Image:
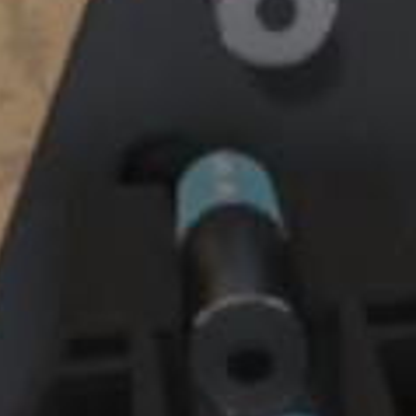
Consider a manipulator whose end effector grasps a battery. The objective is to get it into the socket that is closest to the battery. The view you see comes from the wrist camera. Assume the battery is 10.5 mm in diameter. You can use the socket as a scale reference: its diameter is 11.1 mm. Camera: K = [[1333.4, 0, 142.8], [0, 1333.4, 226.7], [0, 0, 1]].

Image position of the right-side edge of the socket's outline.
(211, 182)

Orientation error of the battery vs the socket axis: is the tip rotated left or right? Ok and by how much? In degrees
0°

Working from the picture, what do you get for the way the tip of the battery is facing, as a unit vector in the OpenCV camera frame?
[0.01, -0.31, 0.95]

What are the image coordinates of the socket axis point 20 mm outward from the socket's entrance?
(164, 240)

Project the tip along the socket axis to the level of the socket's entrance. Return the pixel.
(221, 174)

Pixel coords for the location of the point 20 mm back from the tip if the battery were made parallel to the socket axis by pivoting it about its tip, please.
(234, 257)

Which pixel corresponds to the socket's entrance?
(164, 185)

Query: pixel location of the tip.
(225, 197)

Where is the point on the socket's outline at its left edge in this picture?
(117, 189)

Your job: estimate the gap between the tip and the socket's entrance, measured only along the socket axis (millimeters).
9.2 mm

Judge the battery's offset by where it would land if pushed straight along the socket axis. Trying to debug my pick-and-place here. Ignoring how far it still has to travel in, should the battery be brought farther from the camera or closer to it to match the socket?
Farther

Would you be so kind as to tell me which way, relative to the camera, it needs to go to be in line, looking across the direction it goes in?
Away from the camera
